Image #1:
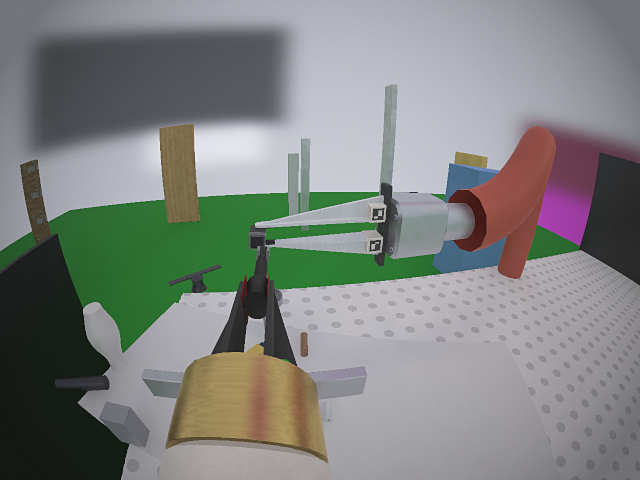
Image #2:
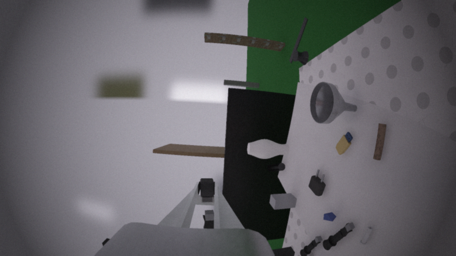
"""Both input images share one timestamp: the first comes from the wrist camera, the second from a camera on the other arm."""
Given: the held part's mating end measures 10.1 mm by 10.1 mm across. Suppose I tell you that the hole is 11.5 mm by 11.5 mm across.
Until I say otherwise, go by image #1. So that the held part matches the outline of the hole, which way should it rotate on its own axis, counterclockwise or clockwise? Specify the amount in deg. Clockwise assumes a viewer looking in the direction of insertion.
counterclockwise, 2°

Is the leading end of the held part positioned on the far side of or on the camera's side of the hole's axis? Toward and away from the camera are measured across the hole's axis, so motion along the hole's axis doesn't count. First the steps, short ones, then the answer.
Image #1: tip at (263, 251), hole at (256, 242)
Image #2: tip at (209, 212), hole at (207, 199)
Let g be the gap along the axis, d the offset away from image #1's camera, and s the offset to the right in image #1
s ≈ 6.4 mm
In image #1 it looks 6.6 mm out along the axis: 0.43 g + 0.9 d - 0.03 s = 6.6
In image #2 it looks 14.3 mm out along the axis: 0.91 g - 0.05 d + 0.41 s = 14.3
Solving: g = 12.9 mm, d = 1.4 mm
Final answer: far side

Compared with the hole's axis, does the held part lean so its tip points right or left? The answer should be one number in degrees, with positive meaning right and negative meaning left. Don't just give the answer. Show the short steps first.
Tip at (263, 251)
50 mm back along its center line: (259, 284)
If it were straight, that would be at (262, 284)
The difference has a component of 3.1 px left
At about 1.47 px/mm, that's 3.1 / 1.47 = 2.1 mm
Its back end leans asin(2.1 / 50) = 2° that way, so its tip points right
Final answer: +2

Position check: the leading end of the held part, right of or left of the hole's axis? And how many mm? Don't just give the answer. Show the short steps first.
Tip at (263, 251), hole at (256, 242)
Gap along the axis ≈ 12.9 mm
Pushed straight in, it lands at (263, 244)
Its miss has a component of 7.1 px right
Scale that way ≈ 1.12 px/mm
Offset = 7.1 / 1.12 = 6.3 mm
Final answer: right, 6.3 mm

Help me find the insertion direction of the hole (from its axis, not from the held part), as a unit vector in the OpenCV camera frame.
[-0.17, -0.41, 0.89]

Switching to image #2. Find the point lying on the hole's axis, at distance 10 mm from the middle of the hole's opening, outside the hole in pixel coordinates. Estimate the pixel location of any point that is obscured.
(207, 207)

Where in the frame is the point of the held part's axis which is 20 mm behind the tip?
(209, 225)

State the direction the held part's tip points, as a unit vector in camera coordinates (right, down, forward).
[0.02, -1.00, -0.05]

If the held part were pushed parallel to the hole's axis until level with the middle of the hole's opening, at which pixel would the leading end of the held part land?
(209, 202)
